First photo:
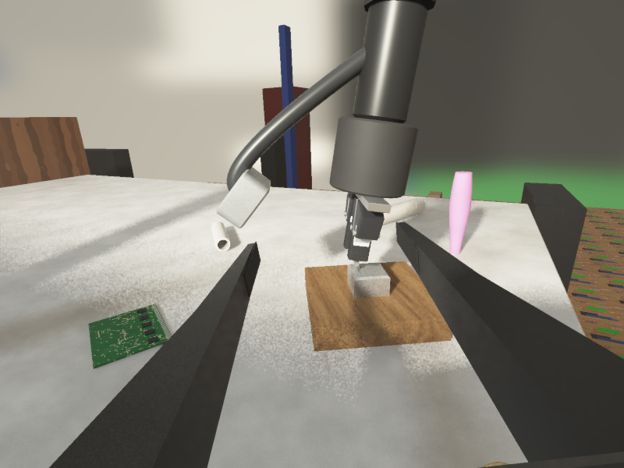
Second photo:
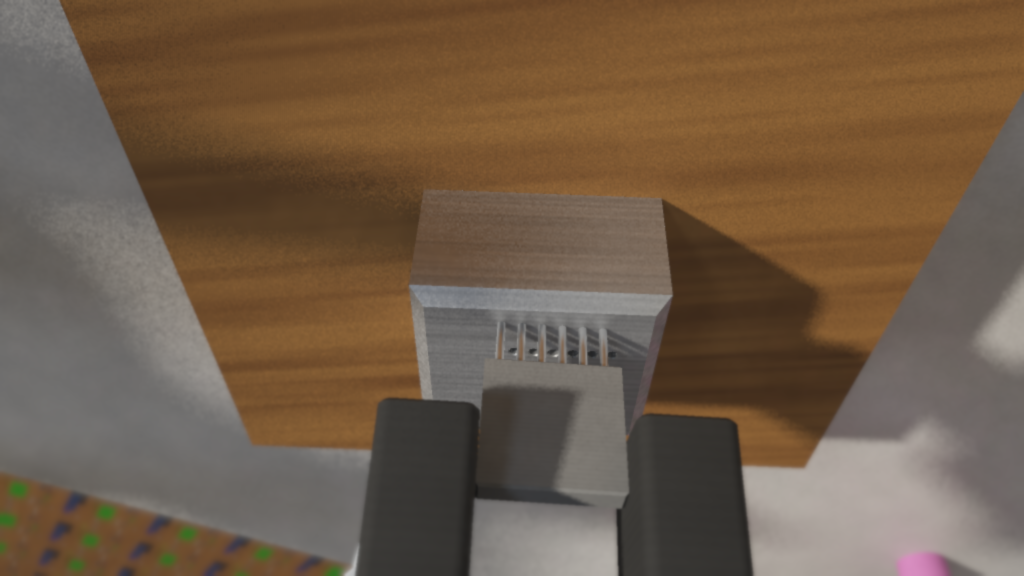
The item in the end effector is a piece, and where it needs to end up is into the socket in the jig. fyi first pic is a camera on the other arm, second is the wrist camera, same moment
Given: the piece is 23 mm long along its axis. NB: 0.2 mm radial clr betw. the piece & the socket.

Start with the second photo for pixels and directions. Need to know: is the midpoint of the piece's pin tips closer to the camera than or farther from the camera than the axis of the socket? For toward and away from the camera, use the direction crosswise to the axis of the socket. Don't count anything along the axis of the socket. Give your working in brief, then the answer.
The second photo: leading end at (552, 327), socket at (563, 353)
The first photo: leading end at (355, 269), socket at (361, 268)
Let g be the gap along the axis, d the offset away from the second photo's camera, and s the offset to the right in the second photo
s ≈ -1.4 mm
In the second photo it looks -3.3 mm out along the axis: 0.8 g + 0.6 d = -3.3
In the first photo it looks -5.0 mm across the axis (right is positive): 0.96 d - 0.28 s = -5.0
Solving: g = 0.1 mm, d = -5.6 mm
Answer: Closer
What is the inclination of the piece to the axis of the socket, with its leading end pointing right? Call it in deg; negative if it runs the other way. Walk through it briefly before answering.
Leading end at (552, 327)
20 mm back along its center line: (551, 470)
If it were straight, that would be at (551, 470)
The difference has a component of 0.0 px left
At about 9.16 px/mm, that's 0.0 / 9.16 = 0.0 mm
Its back end leans asin(0.0 / 20) = 0° that way
Answer: 0
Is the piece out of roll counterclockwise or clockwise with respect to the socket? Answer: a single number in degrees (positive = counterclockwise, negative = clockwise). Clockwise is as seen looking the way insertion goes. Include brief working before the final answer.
Across its leading end, its midline runs from (498, 323) to (605, 331)
Matched to the socket, that would run from (498, 325) to (605, 329)
So it's rolled about 3° clockwise
Answer: -3
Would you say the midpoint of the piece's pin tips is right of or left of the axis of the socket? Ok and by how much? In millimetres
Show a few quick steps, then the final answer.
Leading end at (552, 327), socket at (563, 353)
Gap along the axis ≈ 0.1 mm
Pushed straight in, it lands at (552, 326)
Its miss has a component of 10.8 px left
Scale that way ≈ 7.85 px/mm
Offset = 10.8 / 7.85 = 1.4 mm
Answer: Left, 1.4 mm
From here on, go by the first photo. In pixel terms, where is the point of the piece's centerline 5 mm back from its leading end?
(355, 264)
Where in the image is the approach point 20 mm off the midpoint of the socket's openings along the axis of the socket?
(361, 248)
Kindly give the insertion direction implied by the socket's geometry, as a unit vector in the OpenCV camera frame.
[0.03, 0.95, 0.32]
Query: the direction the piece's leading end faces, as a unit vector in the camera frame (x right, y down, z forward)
[0.03, 0.95, 0.32]
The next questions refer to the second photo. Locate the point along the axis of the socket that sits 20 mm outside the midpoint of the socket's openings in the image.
(563, 493)
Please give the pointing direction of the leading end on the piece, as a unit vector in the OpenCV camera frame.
[0.04, -0.76, 0.65]
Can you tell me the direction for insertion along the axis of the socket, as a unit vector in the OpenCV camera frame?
[0.04, -0.76, 0.65]
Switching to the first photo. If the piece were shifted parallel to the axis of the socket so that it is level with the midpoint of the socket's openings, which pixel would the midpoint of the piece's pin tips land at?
(355, 269)
